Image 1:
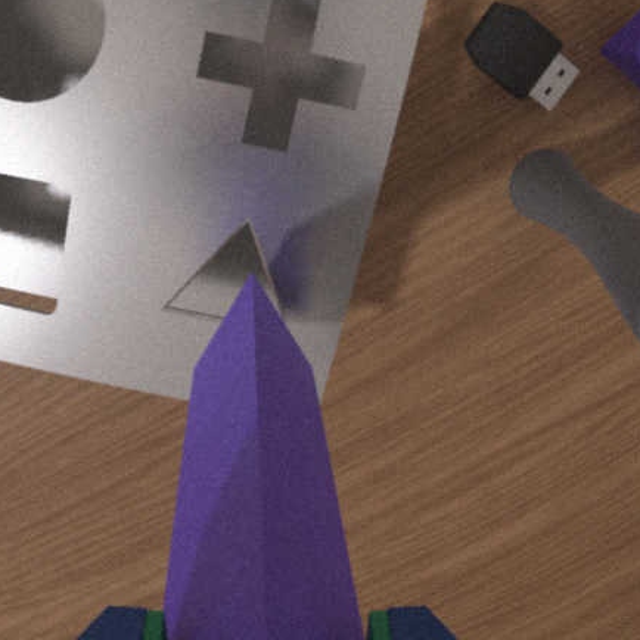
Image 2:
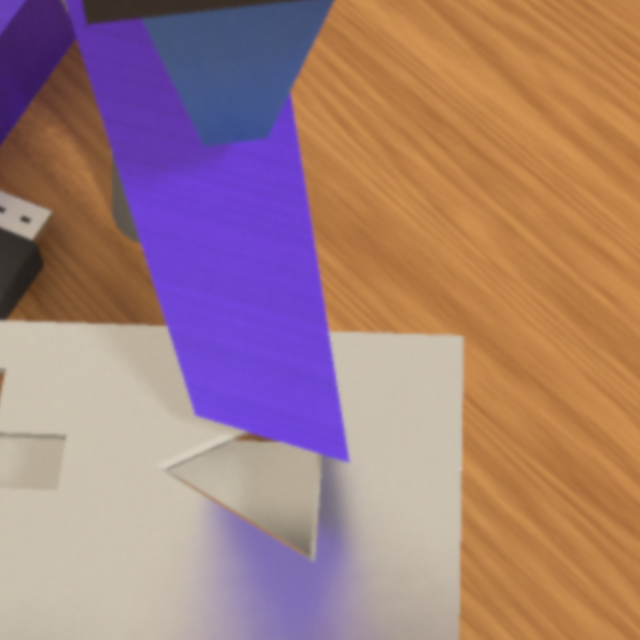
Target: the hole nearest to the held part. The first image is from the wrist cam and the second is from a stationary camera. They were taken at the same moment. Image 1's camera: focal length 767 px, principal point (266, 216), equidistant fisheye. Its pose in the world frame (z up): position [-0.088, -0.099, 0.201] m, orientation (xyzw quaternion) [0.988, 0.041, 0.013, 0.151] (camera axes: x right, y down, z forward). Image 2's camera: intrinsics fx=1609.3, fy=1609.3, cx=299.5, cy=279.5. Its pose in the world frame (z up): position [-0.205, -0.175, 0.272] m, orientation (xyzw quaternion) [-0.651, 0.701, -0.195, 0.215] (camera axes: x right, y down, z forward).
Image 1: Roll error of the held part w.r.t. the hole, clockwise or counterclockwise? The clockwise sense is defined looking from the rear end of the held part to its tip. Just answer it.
Counterclockwise
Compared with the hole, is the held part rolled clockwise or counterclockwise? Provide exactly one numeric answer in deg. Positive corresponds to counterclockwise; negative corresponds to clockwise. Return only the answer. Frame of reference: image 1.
12
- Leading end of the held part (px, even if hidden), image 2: (290, 402)
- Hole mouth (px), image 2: (265, 470)
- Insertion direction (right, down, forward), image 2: [0.05, 0.55, 0.83]
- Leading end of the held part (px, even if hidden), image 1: (252, 334)
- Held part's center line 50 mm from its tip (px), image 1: (256, 462)
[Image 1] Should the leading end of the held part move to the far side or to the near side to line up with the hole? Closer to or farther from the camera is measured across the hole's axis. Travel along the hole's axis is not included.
Near side
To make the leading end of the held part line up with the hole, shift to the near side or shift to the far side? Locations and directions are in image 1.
Near side
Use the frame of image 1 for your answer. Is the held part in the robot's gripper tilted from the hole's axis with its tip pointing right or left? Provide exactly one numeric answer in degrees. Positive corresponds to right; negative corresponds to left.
-1
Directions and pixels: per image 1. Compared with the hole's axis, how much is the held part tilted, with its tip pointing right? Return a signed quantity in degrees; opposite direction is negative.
-1
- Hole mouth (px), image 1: (233, 289)
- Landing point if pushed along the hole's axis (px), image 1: (253, 310)
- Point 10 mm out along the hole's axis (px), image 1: (232, 307)
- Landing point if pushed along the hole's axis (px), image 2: (294, 441)
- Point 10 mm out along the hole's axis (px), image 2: (260, 440)
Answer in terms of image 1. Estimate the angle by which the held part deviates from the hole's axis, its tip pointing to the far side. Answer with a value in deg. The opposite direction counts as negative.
3
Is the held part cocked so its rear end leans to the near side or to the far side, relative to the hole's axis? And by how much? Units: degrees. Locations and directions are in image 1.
Near side, 3 degrees
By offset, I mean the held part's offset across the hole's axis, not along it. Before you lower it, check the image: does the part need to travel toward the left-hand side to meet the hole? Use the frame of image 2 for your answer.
Yes
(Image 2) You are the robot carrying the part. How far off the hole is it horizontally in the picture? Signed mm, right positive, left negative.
+5.2 mm
